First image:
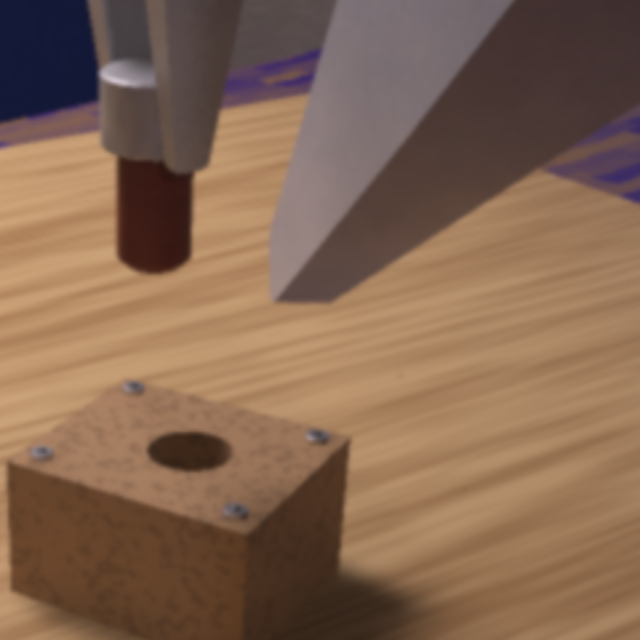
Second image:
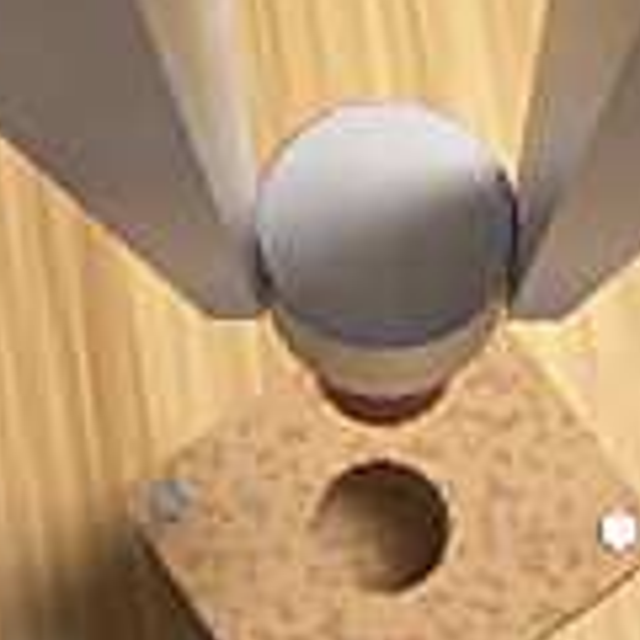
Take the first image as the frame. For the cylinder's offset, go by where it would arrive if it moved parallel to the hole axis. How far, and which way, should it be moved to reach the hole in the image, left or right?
8.4 mm right
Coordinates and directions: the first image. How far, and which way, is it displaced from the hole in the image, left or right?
8.4 mm left
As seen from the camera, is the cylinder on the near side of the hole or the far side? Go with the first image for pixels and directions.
near
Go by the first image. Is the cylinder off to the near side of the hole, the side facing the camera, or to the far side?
near
